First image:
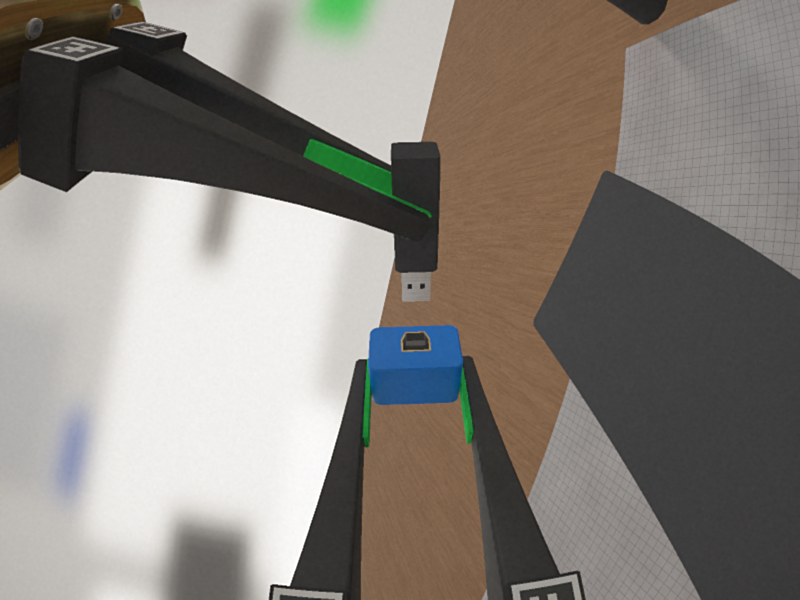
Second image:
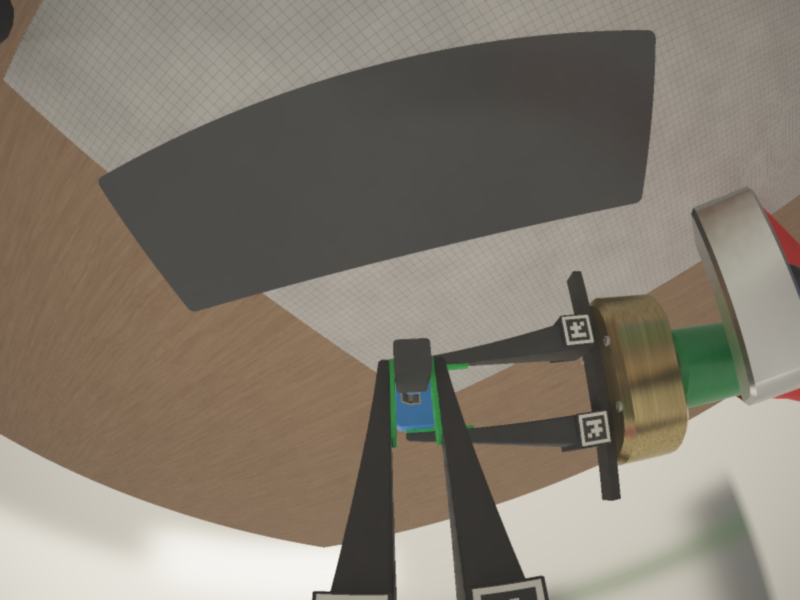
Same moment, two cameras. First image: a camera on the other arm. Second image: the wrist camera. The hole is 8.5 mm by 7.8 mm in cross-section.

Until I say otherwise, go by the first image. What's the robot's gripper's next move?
It's lined up and straight, so slide it straight in.
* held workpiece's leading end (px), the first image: [415, 293]
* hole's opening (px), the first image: [415, 341]
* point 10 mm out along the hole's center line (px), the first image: [415, 319]
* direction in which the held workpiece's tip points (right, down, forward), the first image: [0.03, 0.76, 0.65]
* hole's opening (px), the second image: [410, 394]
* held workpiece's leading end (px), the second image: [410, 385]
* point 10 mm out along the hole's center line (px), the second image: [410, 390]
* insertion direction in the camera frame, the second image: [0.02, 0.42, 0.91]
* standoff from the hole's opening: 20.2 mm
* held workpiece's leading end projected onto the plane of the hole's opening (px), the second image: [410, 394]
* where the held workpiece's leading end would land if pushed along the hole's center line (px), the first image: [415, 341]
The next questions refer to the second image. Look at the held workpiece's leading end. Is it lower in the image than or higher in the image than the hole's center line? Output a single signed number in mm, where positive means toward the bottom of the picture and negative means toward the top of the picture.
0.0
